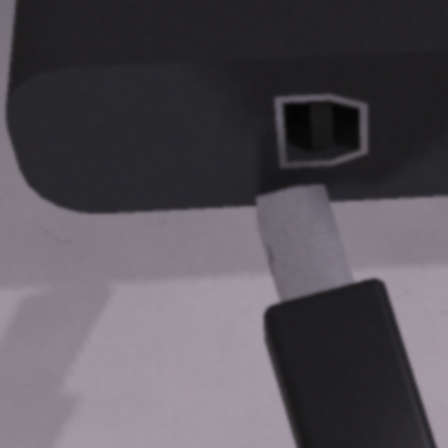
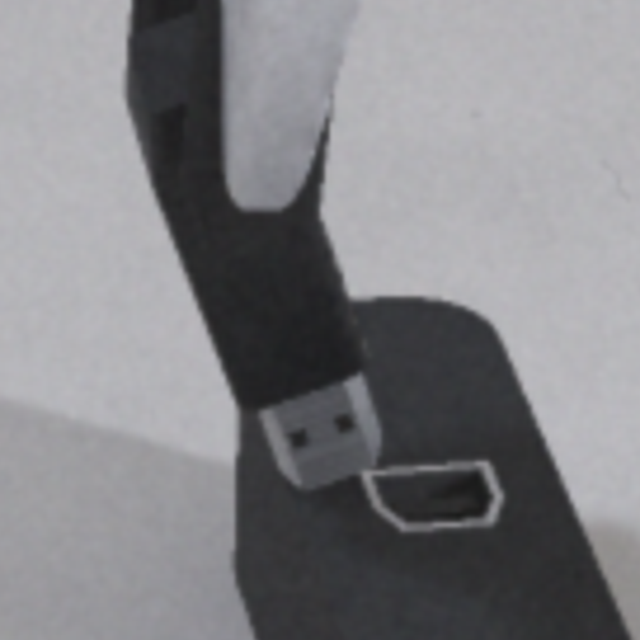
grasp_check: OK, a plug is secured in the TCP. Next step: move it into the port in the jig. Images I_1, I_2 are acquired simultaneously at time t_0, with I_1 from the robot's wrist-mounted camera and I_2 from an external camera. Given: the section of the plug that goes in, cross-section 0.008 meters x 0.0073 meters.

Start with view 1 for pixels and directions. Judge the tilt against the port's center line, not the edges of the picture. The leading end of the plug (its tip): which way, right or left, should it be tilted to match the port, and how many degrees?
Right, 13°

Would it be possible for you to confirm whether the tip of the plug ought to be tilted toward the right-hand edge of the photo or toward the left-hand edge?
It ought to be tilted toward the right-hand edge.

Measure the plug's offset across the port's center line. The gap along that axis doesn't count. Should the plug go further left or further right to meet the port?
right

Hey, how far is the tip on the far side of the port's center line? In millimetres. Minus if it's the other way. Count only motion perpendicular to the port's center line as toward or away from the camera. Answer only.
7.4

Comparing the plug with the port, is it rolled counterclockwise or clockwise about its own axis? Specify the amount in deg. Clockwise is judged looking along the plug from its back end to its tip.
0°

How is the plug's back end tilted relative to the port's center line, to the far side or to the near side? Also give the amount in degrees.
far side, 19°

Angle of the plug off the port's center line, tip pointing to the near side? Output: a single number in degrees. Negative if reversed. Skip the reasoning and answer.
19
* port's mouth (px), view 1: (322, 131)
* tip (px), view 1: (289, 202)
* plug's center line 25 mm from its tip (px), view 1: (357, 423)
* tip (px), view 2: (330, 448)
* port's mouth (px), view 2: (436, 497)
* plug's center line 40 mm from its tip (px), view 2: (190, 74)
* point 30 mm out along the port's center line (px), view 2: (452, 139)
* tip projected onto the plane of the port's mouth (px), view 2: (329, 479)
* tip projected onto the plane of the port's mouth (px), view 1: (288, 183)

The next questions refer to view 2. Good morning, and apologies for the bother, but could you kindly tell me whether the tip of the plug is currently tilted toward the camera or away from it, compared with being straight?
Away

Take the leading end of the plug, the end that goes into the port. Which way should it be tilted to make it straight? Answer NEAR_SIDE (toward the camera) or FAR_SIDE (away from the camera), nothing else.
NEAR_SIDE
